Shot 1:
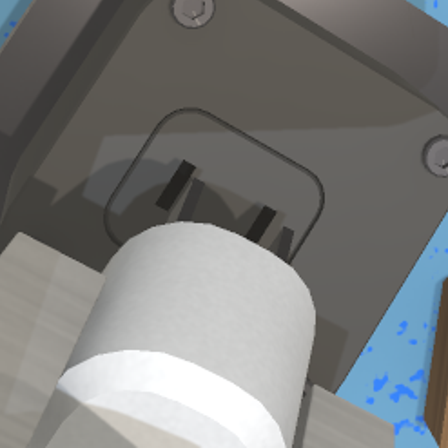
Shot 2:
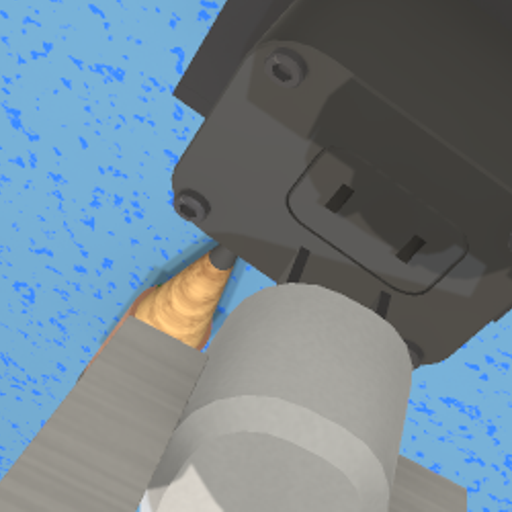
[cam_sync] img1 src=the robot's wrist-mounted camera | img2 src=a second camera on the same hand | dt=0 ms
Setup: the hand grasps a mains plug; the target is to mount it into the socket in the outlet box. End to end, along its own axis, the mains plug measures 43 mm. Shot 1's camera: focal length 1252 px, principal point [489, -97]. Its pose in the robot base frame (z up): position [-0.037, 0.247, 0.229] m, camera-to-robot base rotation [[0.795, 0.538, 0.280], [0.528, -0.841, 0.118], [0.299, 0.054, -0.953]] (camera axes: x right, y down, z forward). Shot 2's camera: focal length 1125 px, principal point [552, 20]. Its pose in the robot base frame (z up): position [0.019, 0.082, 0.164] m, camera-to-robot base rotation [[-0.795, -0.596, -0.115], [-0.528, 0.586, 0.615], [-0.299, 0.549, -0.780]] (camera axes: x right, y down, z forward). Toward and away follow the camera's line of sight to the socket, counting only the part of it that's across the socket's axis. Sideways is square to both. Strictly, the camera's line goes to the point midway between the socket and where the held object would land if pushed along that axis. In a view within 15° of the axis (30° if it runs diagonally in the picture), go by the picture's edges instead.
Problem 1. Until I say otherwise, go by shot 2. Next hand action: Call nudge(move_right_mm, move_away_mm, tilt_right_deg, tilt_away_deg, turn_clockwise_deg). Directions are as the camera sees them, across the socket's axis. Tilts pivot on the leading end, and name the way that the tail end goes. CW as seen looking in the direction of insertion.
nudge(0.2, -1.8, -8, 22, 3)
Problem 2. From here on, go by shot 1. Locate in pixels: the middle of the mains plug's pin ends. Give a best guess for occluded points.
[233, 221]
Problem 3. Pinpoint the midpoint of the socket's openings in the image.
[216, 208]
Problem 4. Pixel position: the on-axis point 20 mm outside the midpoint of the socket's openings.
[232, 256]
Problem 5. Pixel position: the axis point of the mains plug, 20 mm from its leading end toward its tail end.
[197, 324]
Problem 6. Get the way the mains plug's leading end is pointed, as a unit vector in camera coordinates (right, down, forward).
[0.00, -0.33, 0.94]
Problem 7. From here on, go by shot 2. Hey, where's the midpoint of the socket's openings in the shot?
[375, 224]
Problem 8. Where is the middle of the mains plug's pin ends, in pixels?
[335, 285]
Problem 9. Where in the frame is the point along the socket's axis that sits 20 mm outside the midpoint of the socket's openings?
[310, 329]
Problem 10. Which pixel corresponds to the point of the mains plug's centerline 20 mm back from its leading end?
[305, 376]
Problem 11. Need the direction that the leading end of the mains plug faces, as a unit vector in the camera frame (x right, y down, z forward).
[0.00, -0.33, 0.94]
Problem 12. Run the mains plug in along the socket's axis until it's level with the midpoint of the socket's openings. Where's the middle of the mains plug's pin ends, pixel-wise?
[369, 230]
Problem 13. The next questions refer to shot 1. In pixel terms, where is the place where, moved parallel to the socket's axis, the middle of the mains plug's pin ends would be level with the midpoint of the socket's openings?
[224, 196]
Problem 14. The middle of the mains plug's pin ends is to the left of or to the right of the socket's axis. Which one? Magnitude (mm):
right, 1 mm
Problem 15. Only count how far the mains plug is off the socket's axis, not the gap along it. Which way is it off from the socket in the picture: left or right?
Right
